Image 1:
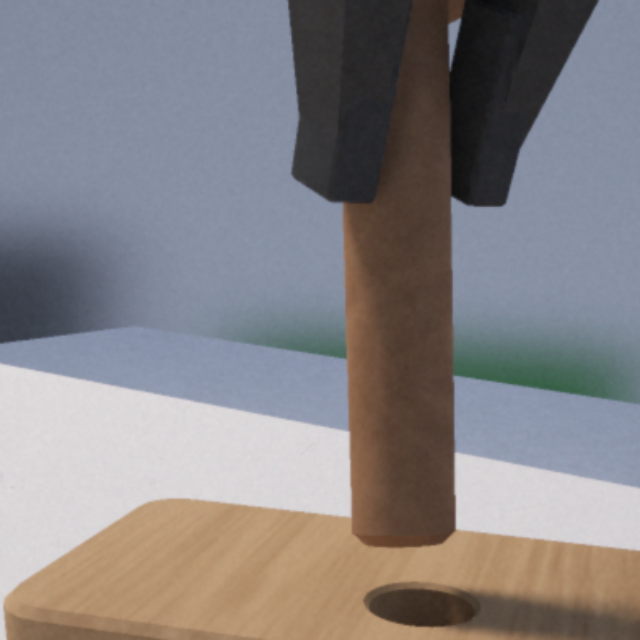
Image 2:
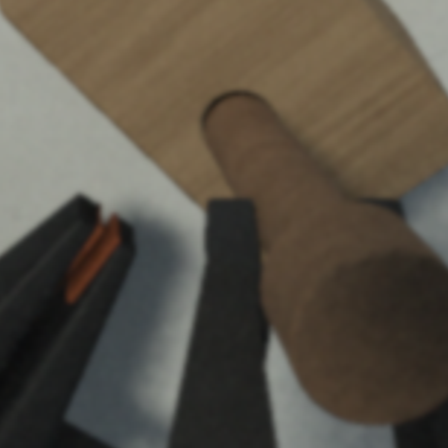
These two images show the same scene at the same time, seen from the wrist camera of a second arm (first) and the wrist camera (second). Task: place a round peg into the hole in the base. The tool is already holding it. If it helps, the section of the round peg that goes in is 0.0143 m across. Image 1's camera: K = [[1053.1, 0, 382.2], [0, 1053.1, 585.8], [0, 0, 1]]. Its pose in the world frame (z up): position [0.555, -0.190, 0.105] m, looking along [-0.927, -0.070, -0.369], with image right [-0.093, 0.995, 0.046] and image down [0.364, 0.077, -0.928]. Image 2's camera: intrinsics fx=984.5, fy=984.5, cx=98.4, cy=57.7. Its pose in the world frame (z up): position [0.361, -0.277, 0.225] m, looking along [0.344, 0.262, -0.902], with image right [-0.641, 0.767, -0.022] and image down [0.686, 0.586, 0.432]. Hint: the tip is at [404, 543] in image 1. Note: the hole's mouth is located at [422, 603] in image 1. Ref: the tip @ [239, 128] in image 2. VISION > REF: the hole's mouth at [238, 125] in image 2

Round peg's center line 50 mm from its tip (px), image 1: [395, 161]
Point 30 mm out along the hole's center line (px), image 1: [436, 385]
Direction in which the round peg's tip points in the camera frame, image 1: [0.02, 0.99, 0.14]
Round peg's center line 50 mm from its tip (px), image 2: [305, 224]
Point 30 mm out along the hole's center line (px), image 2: [256, 209]
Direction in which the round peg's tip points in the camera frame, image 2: [-0.05, -0.21, 0.98]
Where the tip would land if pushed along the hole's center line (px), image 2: [234, 109]
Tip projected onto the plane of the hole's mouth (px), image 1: [401, 595]
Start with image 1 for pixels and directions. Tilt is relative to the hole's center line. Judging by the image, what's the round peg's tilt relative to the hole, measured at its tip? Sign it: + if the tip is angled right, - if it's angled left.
5°
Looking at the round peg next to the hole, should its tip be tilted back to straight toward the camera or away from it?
Its tip should be tilted back away from the camera.
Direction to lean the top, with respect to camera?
Toward the camera.
